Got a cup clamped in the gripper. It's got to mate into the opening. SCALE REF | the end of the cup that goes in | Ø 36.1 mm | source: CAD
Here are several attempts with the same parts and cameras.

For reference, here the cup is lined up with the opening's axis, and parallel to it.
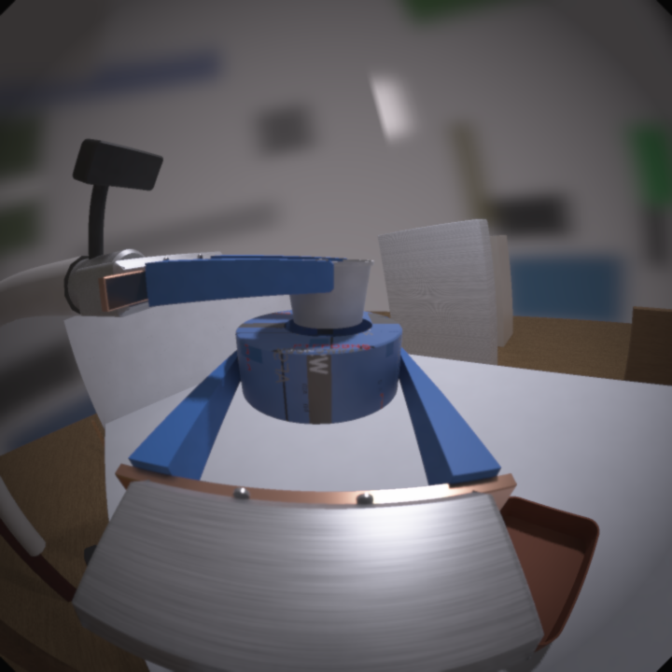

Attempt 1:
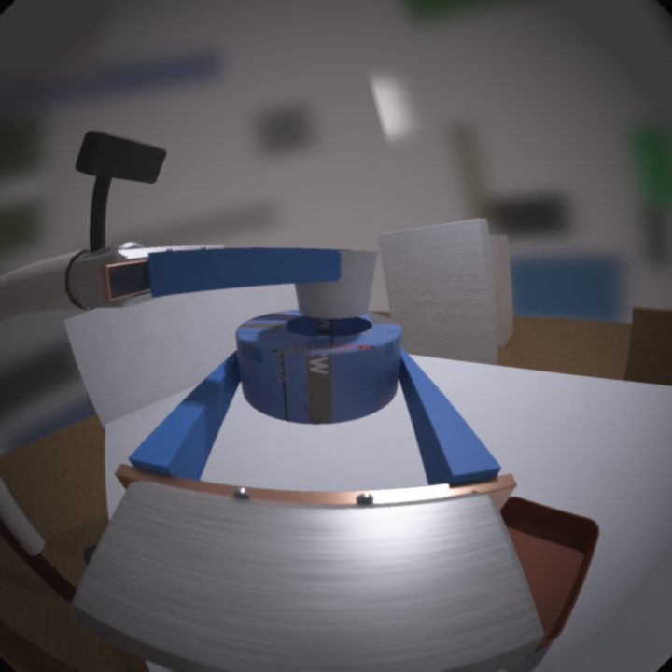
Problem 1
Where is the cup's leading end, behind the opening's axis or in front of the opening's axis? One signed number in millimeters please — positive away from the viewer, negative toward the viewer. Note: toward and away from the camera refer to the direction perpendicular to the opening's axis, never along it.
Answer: -0.7
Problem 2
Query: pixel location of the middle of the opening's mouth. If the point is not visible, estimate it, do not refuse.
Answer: [328, 323]
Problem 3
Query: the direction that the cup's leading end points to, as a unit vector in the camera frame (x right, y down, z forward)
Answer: [0.00, 0.96, 0.29]
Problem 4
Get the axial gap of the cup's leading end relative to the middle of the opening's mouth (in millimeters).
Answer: 7.2 mm

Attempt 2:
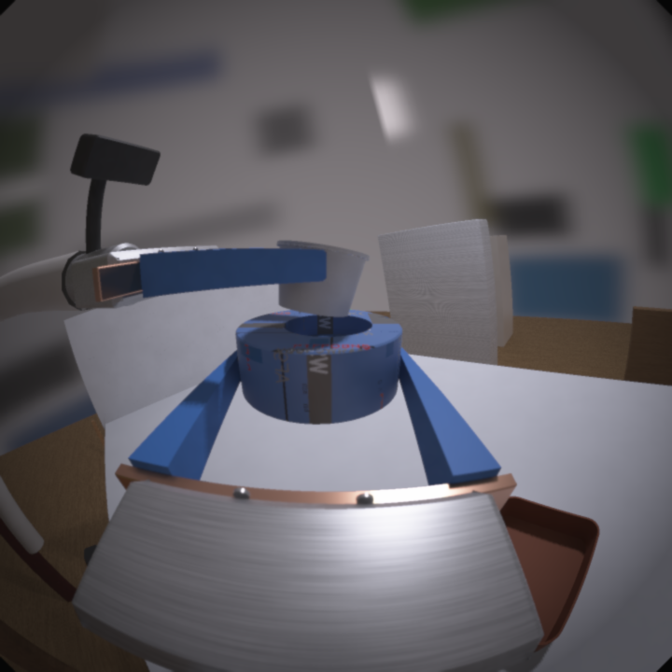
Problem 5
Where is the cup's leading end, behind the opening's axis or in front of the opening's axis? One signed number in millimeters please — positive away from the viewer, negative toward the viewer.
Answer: -3.2
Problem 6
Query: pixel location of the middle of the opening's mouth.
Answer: [328, 323]
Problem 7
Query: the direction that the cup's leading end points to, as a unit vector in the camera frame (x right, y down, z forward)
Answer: [-0.17, 0.96, 0.21]
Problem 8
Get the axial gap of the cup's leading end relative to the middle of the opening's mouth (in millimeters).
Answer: 8.8 mm

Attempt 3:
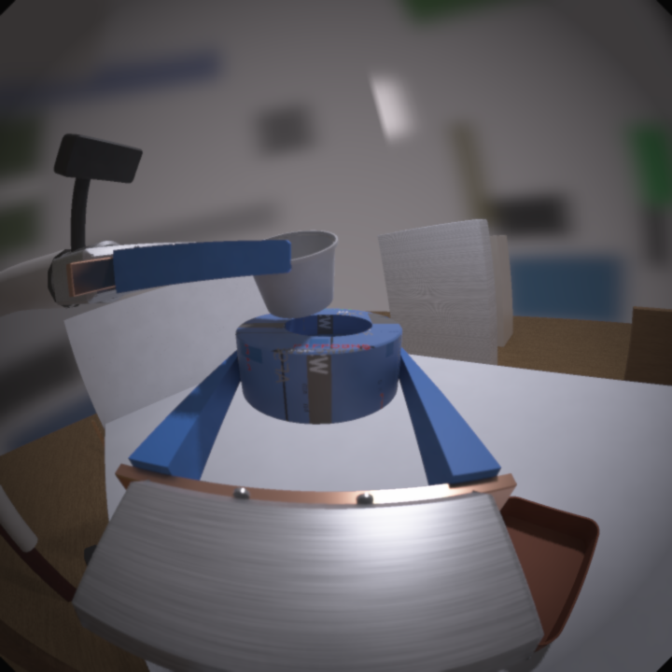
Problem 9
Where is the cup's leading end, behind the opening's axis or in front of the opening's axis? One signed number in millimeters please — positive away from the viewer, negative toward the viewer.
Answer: +3.4
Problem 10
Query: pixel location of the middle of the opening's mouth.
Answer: [328, 323]
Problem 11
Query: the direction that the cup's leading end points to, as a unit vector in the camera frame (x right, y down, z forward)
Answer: [0.11, 0.80, 0.59]
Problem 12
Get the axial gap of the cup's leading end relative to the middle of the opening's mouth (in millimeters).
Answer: 12.6 mm

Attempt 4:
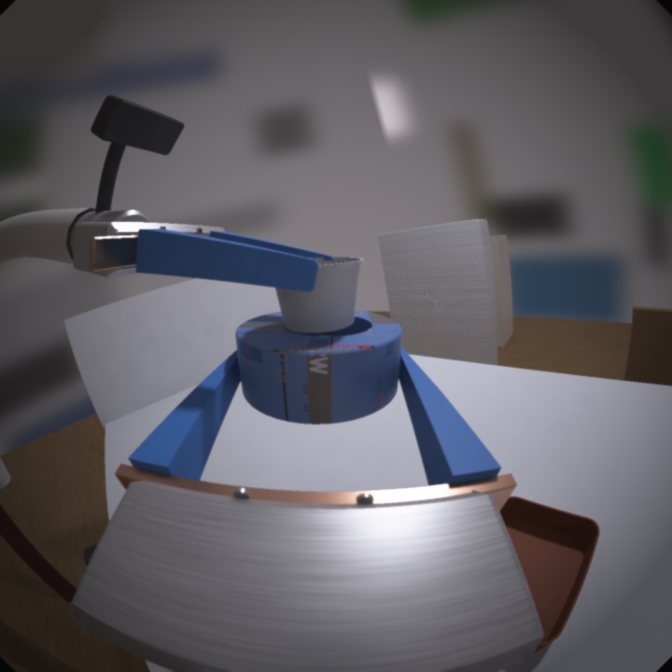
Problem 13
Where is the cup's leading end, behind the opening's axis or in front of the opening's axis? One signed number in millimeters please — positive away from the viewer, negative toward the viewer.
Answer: -3.3
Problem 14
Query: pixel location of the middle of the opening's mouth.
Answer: [328, 323]
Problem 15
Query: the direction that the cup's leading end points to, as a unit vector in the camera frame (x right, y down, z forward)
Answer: [0.05, 0.94, 0.34]
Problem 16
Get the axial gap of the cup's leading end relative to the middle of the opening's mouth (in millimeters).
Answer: 2.2 mm

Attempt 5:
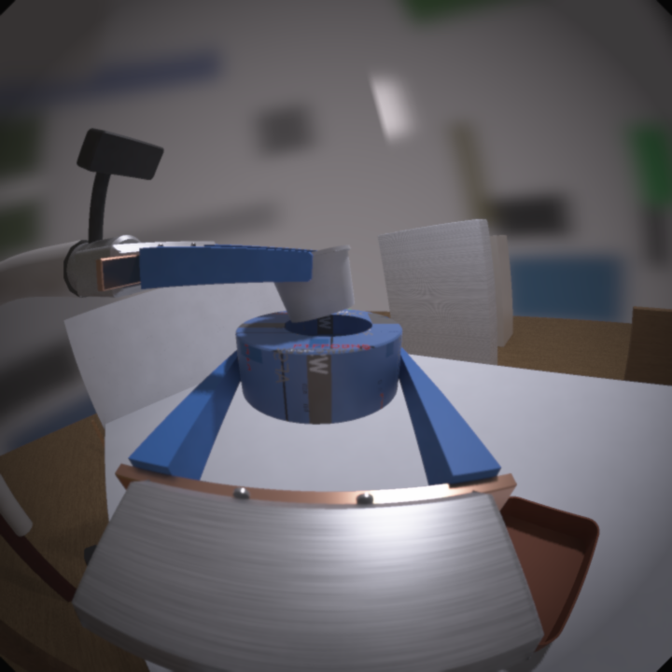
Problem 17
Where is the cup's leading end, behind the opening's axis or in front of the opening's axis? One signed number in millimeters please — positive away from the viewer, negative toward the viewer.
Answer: +6.6
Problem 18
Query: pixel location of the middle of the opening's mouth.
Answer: [328, 323]
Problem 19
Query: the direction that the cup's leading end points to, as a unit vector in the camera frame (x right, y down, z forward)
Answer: [0.26, 0.94, 0.21]
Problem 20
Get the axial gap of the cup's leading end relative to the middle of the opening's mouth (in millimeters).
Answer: 5.1 mm

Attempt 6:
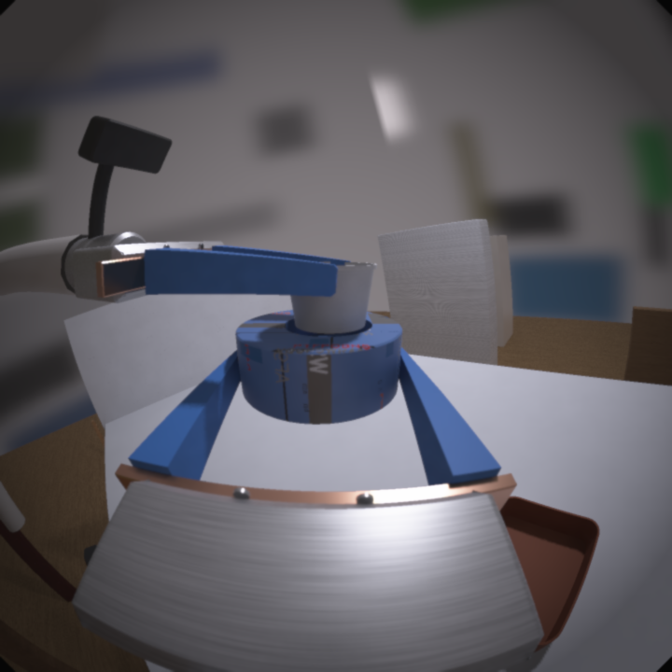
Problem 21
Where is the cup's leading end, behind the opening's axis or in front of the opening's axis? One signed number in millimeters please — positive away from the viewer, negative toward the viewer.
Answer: -2.7
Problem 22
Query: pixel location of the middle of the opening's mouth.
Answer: [328, 323]
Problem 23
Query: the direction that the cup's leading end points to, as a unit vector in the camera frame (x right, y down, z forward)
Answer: [0.00, 0.96, 0.29]
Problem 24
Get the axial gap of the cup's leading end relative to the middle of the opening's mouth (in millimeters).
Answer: 0.7 mm

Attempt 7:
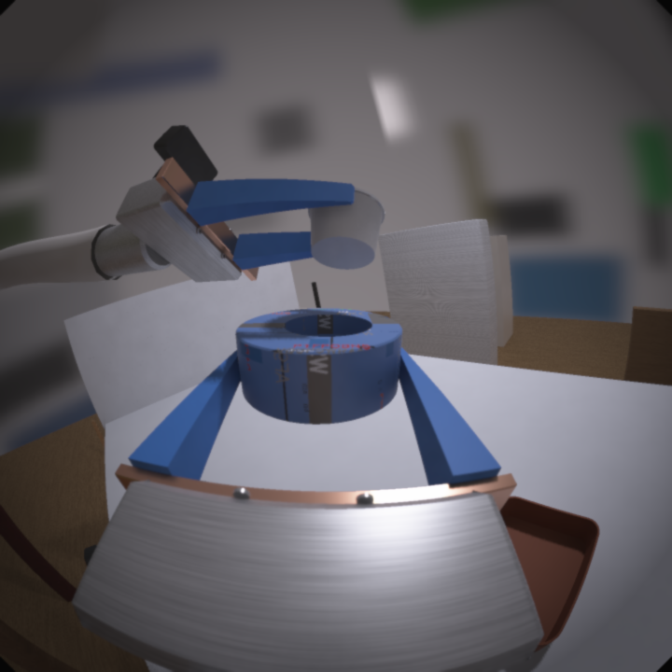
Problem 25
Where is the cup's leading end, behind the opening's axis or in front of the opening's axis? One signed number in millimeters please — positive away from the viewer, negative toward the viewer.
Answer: +16.7
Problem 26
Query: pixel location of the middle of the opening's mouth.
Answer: [328, 323]
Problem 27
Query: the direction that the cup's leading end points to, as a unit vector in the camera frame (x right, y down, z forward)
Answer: [-0.08, 0.96, -0.25]
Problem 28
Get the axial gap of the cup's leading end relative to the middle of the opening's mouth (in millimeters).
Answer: 36.3 mm
